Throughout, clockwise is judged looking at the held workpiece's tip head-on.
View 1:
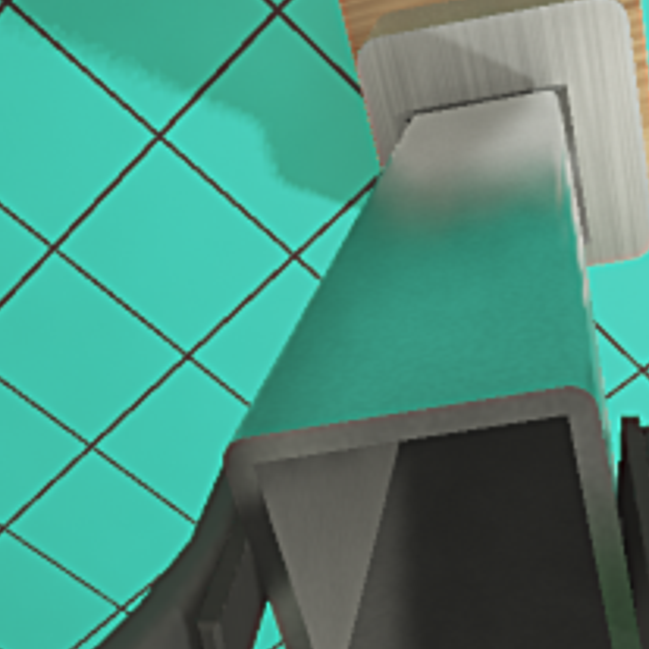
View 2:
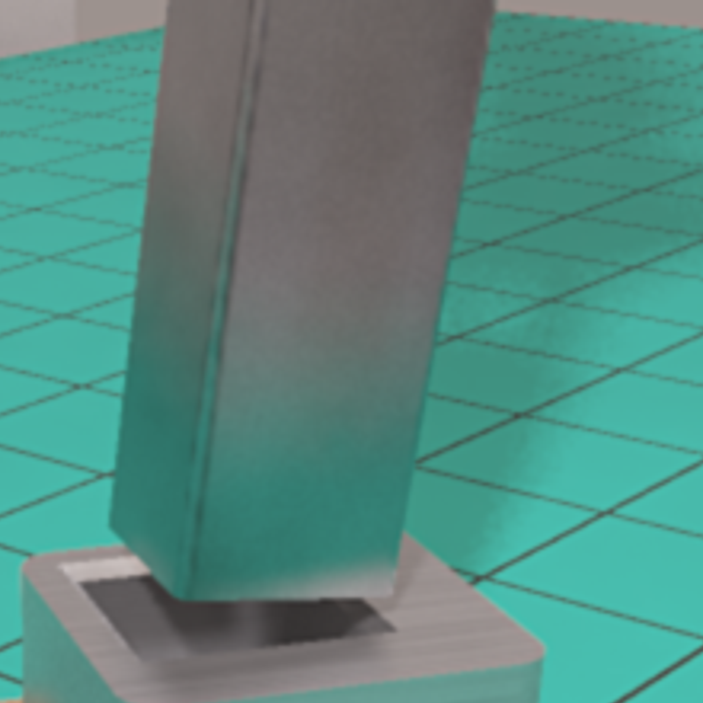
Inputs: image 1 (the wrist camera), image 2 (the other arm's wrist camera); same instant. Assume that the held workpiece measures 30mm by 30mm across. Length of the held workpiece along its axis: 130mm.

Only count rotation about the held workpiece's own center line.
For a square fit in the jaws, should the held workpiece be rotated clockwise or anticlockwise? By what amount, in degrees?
10 deg anticlockwise
